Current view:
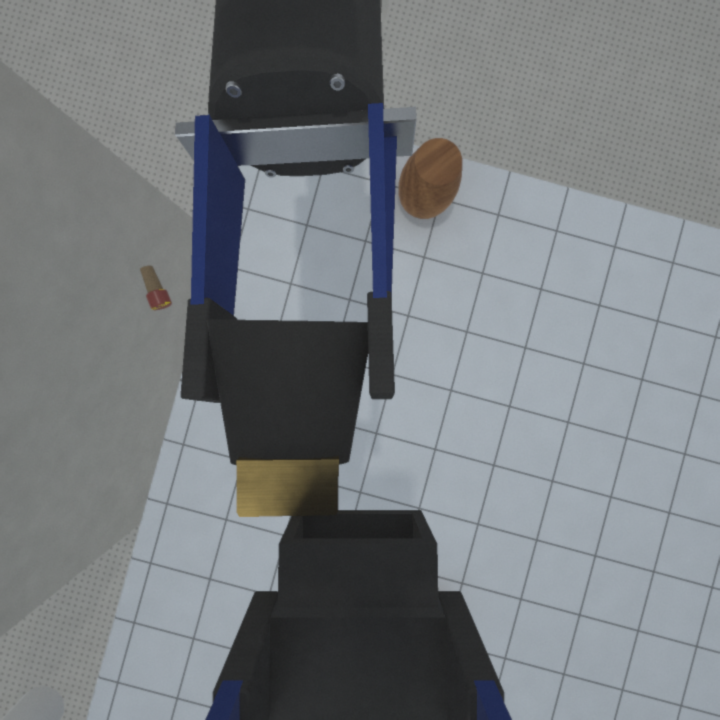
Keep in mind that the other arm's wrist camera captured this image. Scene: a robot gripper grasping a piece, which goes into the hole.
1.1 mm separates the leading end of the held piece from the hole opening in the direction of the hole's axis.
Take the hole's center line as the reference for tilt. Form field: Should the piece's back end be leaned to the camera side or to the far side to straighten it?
The back end should be leaned 7° to the far side.

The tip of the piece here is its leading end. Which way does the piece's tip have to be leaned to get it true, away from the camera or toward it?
Toward

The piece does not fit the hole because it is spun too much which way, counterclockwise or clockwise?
counterclockwise

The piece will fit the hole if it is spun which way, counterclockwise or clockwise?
clockwise

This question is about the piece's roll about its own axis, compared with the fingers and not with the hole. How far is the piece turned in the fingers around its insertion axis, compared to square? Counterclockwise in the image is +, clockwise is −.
8°

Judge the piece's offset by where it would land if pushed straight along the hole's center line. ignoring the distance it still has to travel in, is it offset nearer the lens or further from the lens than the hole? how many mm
further from the lens, 15.0 mm

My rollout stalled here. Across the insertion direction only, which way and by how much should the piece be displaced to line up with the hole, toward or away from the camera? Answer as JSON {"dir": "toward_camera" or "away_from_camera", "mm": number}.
{"dir": "toward_camera", "mm": 15.0}

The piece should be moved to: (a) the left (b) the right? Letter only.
b

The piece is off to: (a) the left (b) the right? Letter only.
a

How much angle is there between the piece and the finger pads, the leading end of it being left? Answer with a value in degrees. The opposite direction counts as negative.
3

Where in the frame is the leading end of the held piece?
(290, 505)

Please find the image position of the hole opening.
(357, 525)

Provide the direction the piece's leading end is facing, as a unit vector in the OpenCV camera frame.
[-0.02, 1.00, 0.05]

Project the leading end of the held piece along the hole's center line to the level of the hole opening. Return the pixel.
(290, 509)

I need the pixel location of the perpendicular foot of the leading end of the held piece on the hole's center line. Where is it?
(357, 521)

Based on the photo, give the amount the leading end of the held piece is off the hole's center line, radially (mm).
25.7 mm
